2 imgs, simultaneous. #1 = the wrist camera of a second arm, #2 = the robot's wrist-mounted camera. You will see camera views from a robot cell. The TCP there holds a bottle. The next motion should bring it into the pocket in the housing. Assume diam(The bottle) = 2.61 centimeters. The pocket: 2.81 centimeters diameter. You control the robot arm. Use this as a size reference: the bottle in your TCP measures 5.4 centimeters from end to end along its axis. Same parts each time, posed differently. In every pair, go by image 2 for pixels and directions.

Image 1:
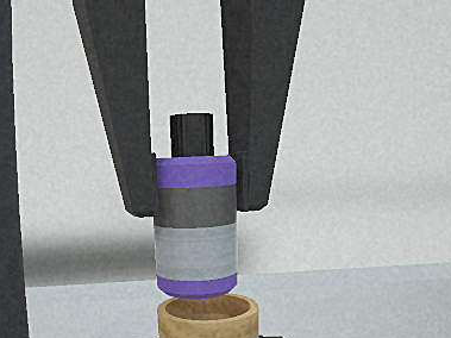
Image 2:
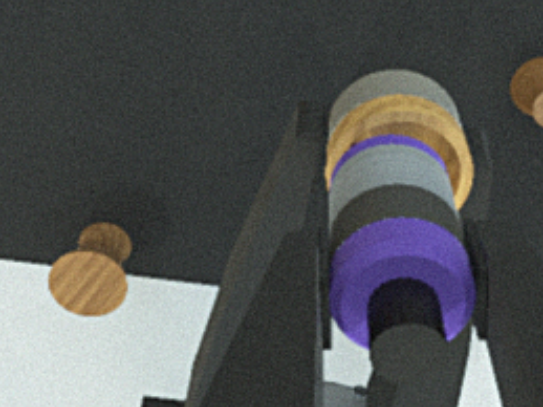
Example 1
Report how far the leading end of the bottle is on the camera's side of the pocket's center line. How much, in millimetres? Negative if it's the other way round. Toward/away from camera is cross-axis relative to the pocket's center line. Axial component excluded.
2.1

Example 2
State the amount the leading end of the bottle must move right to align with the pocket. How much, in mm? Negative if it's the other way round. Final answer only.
2.6

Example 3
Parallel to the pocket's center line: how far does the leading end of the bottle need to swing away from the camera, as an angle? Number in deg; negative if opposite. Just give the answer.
0.0
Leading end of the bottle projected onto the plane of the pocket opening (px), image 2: (387, 169)

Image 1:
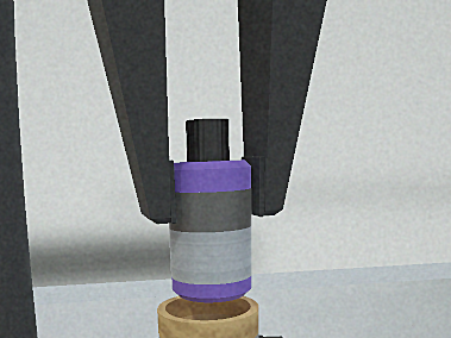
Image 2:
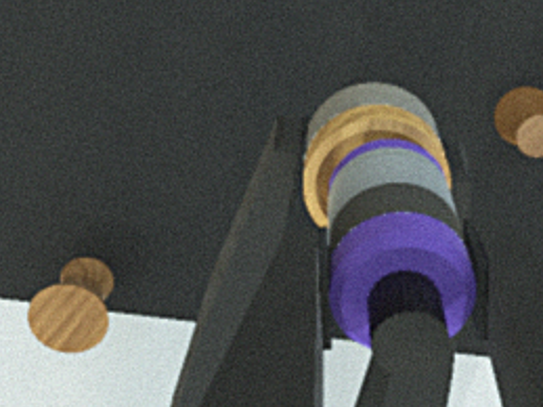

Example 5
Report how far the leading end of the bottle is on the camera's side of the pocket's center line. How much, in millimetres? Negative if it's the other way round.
1.2

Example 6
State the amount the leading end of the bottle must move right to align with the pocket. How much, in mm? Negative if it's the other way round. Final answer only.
-2.1

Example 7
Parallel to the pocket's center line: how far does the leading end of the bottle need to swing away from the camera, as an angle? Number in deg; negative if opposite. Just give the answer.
0.0
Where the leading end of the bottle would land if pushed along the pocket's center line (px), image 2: (385, 180)

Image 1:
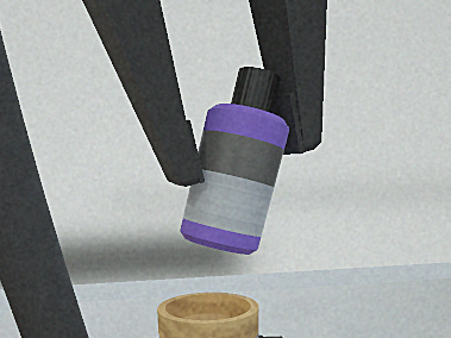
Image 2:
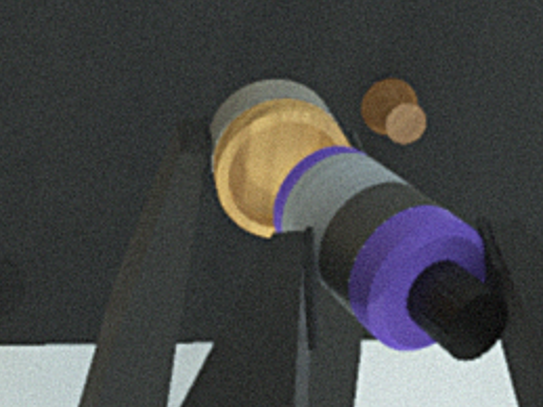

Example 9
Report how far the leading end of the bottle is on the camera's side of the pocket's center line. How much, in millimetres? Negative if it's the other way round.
1.5

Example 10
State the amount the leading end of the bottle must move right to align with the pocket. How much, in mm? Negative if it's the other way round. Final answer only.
-5.5
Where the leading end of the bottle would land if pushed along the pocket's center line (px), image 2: (306, 162)

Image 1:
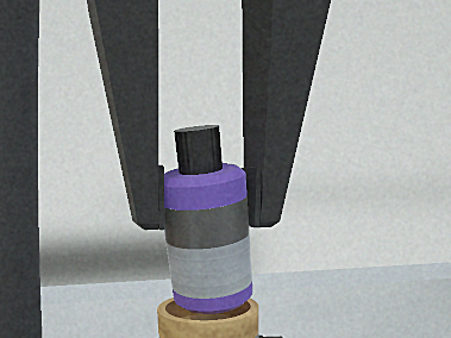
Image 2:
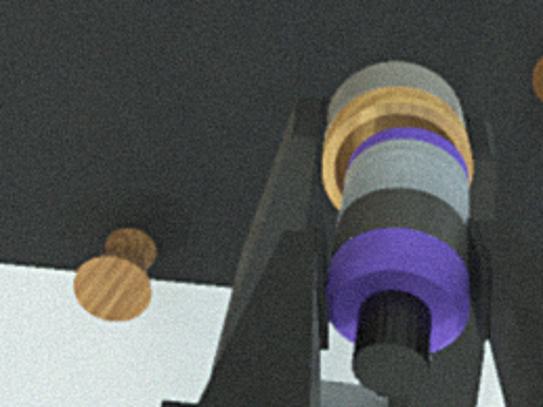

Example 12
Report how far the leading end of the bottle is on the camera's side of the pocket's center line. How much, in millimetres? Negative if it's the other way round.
0.8

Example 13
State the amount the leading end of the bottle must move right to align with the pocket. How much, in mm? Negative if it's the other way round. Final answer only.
-2.3

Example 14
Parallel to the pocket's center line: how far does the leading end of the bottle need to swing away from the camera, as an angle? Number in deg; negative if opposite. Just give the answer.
6.8
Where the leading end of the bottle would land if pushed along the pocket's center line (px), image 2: (407, 166)

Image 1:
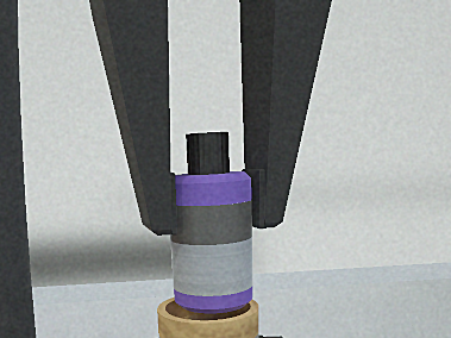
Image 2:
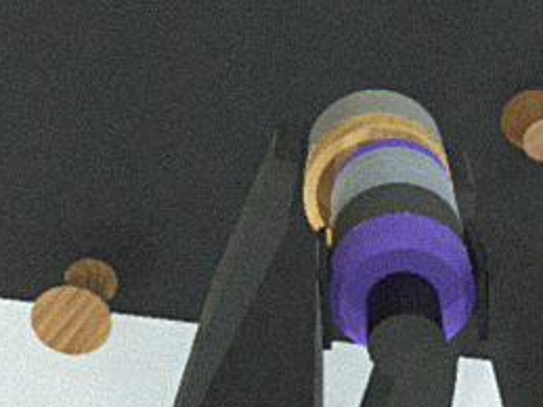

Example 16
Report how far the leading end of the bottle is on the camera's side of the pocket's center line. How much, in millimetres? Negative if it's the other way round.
2.0

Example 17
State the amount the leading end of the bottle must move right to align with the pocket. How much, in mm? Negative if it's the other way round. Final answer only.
-2.9

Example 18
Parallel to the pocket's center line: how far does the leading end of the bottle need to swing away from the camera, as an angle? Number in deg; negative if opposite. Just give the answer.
0.3
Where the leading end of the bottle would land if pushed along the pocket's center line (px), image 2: (390, 187)
